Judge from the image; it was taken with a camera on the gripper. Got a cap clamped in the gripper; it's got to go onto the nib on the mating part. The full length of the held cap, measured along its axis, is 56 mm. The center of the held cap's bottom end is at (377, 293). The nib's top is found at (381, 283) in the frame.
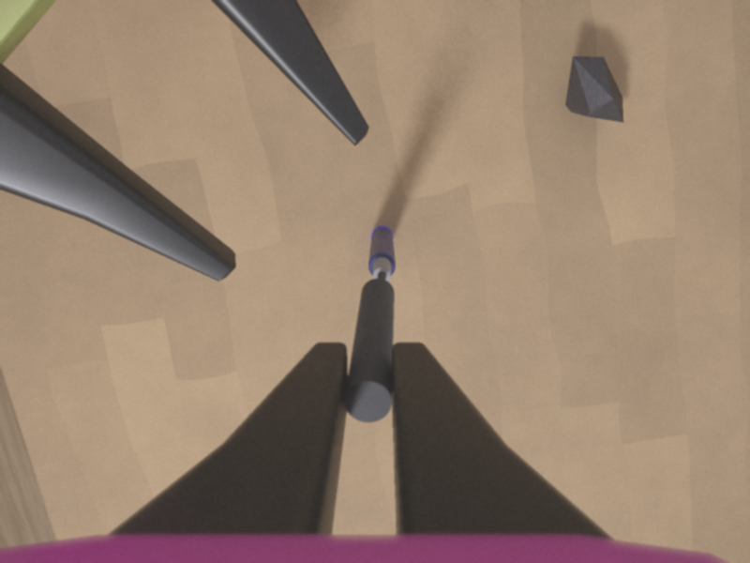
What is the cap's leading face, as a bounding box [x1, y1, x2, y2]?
[361, 277, 394, 308]
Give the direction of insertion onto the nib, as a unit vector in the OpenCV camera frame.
[0.00, -0.23, 0.97]
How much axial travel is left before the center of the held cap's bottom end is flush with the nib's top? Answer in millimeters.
Unclear from nearly end-on: roughly 6 to 27 mm. A side view would settle it.
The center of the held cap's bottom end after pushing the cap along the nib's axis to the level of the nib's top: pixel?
(378, 274)
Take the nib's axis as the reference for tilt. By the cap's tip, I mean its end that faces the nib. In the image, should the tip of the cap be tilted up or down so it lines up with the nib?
down
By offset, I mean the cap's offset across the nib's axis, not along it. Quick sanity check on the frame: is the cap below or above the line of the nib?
Above
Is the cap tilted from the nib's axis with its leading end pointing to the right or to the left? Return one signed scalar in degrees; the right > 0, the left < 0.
2
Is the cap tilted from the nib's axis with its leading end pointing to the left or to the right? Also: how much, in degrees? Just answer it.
2° right
